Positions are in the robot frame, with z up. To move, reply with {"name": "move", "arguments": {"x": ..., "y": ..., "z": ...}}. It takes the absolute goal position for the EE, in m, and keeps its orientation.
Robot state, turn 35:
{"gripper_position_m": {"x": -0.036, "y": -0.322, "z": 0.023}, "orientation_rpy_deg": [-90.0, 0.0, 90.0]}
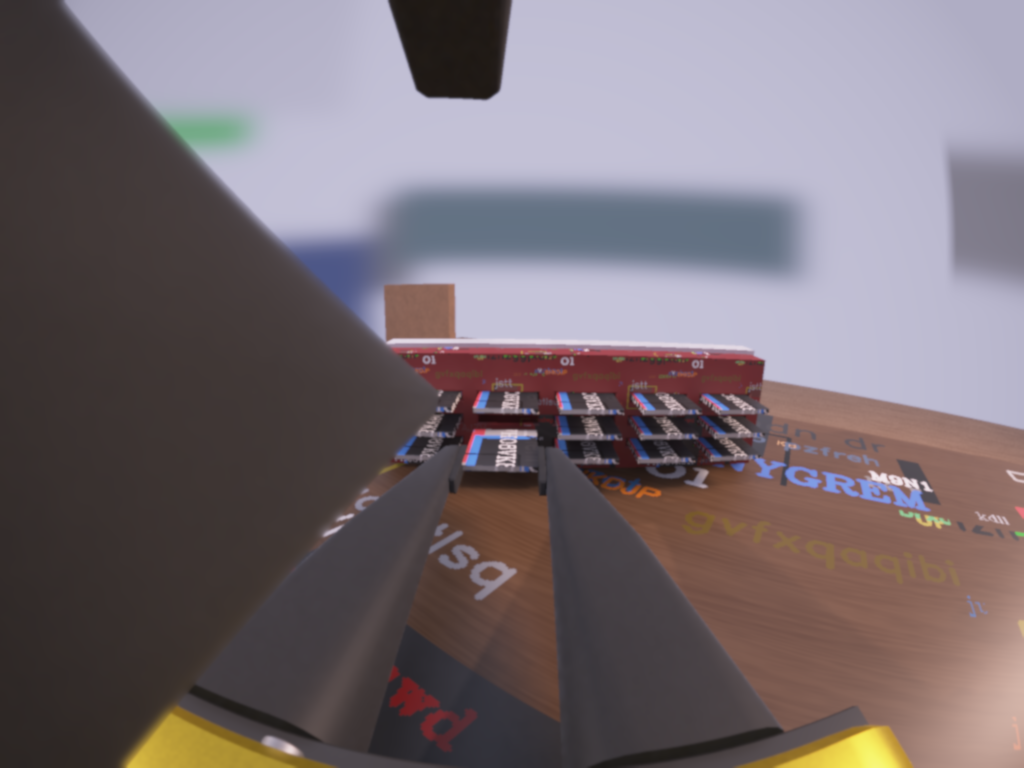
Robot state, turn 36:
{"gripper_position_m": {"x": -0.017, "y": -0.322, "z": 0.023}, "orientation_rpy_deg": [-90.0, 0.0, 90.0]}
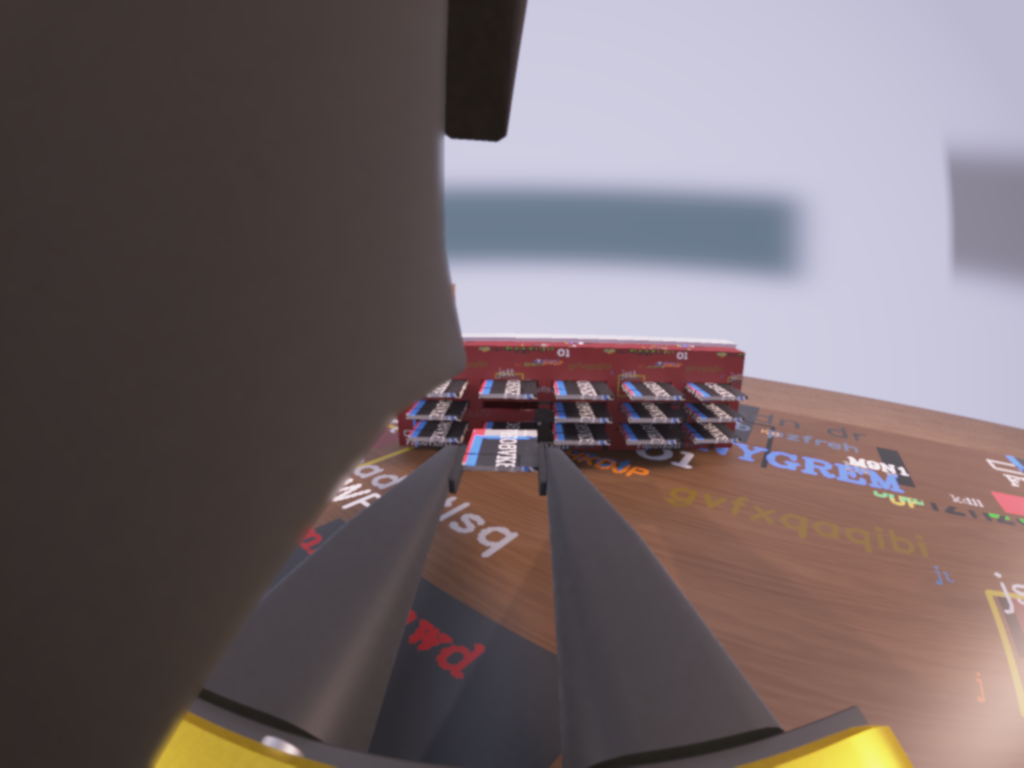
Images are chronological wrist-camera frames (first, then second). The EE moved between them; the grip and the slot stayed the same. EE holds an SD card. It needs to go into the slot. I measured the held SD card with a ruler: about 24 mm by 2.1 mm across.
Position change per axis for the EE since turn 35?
{"x": 0.019, "y": 0.000, "z": 0.000}
